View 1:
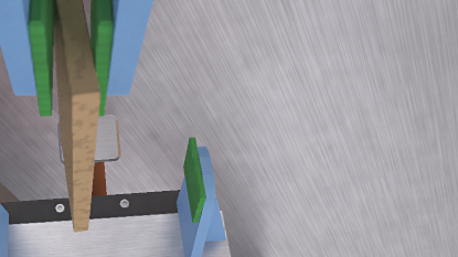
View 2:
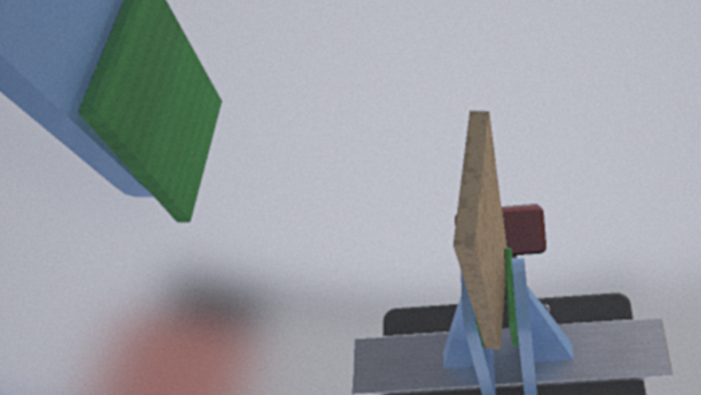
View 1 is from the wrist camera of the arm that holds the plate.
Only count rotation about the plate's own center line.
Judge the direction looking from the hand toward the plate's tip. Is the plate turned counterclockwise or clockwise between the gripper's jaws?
Counterclockwise
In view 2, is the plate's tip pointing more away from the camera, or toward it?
Toward
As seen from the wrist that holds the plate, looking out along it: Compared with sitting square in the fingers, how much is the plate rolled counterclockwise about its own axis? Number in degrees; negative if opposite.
8
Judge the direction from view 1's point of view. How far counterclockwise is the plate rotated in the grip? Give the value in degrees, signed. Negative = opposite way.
8
